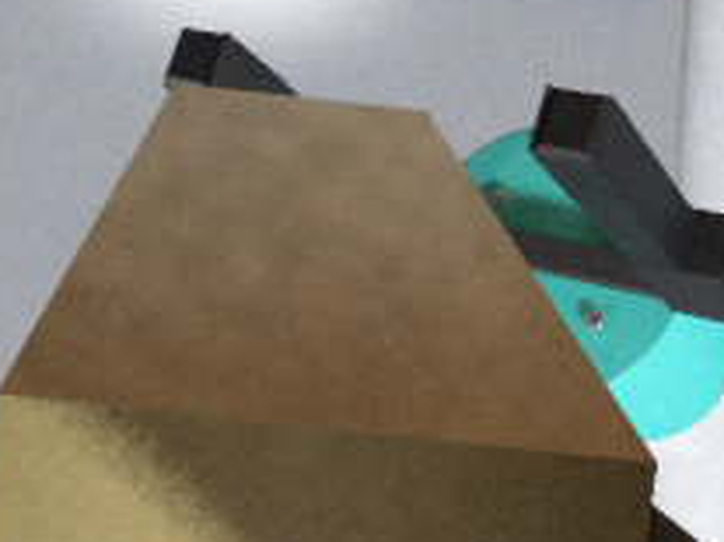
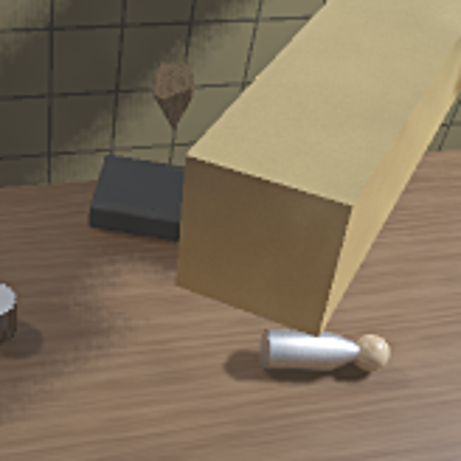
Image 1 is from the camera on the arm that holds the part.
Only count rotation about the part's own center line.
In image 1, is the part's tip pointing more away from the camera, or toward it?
away

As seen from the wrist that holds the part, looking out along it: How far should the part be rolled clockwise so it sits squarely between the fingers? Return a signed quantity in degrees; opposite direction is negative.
-6

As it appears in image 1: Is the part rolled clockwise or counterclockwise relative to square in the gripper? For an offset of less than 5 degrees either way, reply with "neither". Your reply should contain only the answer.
clockwise
